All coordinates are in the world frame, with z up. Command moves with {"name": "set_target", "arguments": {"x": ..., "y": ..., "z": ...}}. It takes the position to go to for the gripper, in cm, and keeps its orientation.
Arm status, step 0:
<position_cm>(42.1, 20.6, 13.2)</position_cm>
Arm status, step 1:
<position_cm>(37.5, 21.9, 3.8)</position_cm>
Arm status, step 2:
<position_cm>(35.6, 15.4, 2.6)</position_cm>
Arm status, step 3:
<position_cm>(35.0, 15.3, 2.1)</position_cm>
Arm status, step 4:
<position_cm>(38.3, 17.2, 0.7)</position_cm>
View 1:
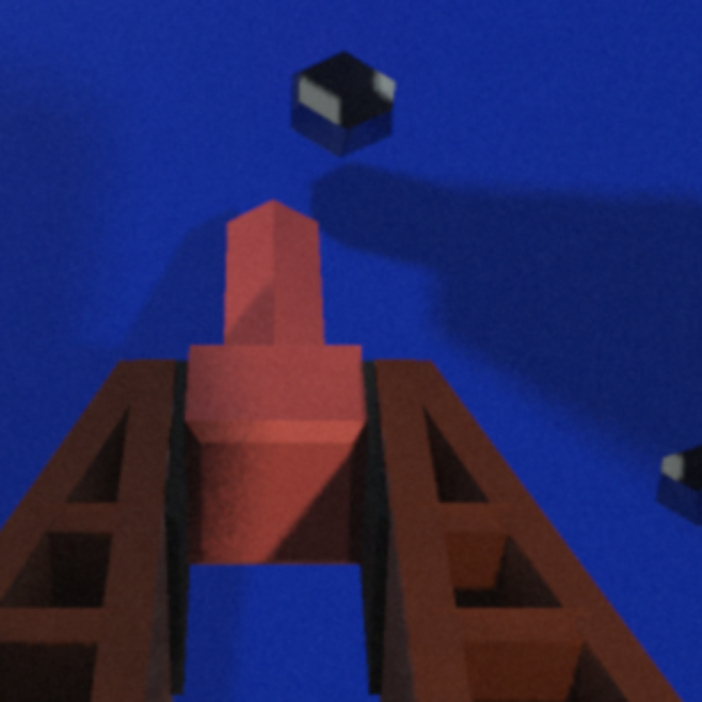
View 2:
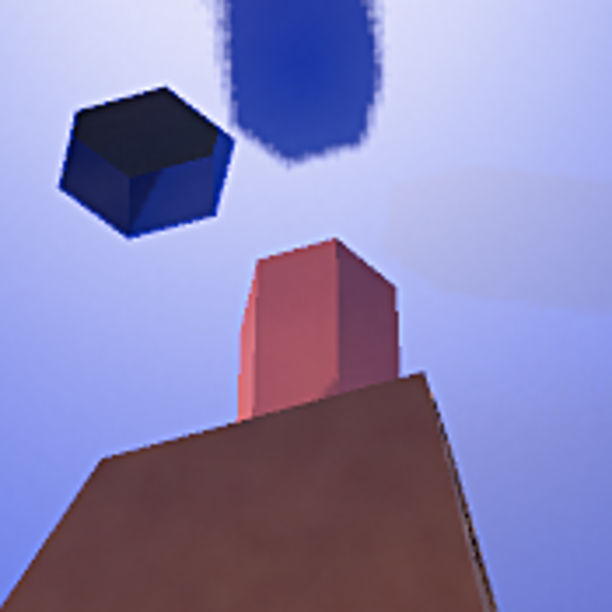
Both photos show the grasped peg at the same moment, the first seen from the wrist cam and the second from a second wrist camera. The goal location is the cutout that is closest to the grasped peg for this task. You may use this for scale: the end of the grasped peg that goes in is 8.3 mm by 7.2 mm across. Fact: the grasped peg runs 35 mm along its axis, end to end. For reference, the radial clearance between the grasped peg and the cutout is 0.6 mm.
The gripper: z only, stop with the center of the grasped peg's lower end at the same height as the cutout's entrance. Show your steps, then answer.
Now at (38.3, 17.2, 0.7)
Move by (0.0, 0.0, -1.1)
x: 38.3 + 0.0 = 38.3
y: 17.2 + 0.0 = 17.2
z: 0.7 - 1.1 = -0.4
Answer: {"name": "set_target", "arguments": {"x": 38.3, "y": 17.2, "z": -0.4}}

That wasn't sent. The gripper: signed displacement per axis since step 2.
(2.7, 1.8, -1.9)

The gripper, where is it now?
(38.3, 17.2, 0.7)
